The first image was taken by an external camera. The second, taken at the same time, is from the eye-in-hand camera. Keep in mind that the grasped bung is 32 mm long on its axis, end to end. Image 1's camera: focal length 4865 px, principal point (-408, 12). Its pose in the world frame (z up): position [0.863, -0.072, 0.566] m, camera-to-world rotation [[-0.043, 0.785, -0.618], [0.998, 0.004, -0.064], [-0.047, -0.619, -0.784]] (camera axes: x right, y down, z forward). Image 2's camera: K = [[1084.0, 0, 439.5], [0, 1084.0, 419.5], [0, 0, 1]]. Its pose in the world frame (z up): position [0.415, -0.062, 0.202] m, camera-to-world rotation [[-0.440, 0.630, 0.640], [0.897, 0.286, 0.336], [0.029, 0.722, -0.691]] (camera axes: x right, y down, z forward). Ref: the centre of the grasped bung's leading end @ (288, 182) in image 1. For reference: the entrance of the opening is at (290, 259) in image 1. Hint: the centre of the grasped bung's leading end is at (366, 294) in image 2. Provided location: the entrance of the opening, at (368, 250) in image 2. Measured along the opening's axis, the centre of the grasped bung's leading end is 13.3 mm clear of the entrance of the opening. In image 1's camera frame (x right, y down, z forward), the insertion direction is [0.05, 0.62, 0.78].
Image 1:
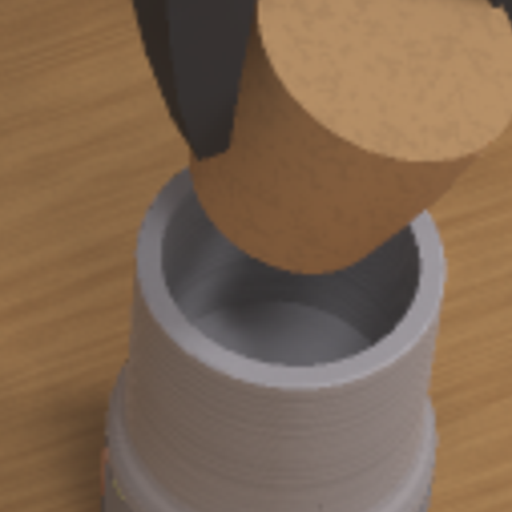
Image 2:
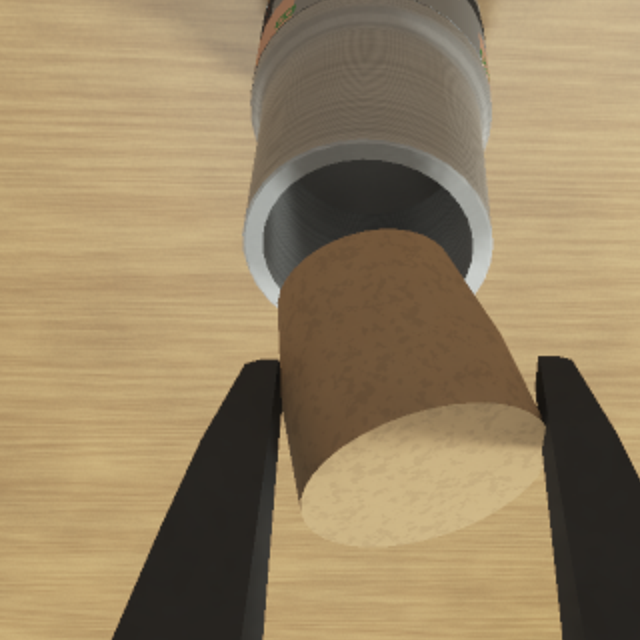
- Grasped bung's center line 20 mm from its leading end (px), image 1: (351, 95)
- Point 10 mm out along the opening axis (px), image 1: (295, 212)
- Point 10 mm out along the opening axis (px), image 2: (367, 292)
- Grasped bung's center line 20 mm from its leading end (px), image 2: (403, 405)
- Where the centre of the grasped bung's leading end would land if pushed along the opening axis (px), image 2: (368, 237)
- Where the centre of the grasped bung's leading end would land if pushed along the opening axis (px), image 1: (281, 245)

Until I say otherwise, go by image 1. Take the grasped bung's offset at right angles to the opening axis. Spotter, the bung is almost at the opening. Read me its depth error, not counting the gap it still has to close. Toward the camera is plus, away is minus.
-2.0 mm

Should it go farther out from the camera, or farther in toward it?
Farther in toward the camera, 2.0 mm.

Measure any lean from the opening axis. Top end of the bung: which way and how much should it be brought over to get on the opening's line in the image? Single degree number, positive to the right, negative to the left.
-18°

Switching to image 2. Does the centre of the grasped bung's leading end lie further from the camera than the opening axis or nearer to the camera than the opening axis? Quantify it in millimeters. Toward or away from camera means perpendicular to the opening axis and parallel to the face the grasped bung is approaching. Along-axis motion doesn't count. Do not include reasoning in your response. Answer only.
2.3 mm nearer

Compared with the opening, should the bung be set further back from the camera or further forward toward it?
Further back
